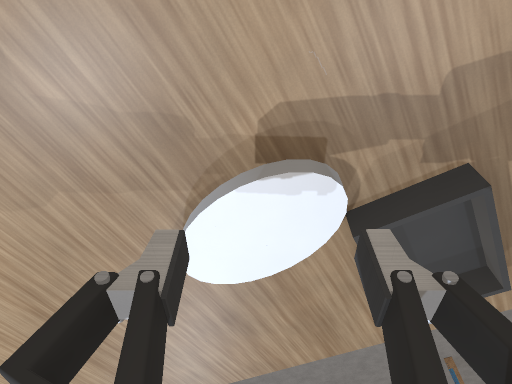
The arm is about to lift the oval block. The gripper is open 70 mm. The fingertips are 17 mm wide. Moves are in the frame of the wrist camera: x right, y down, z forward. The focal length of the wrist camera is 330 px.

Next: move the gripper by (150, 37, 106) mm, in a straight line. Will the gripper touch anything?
Yes
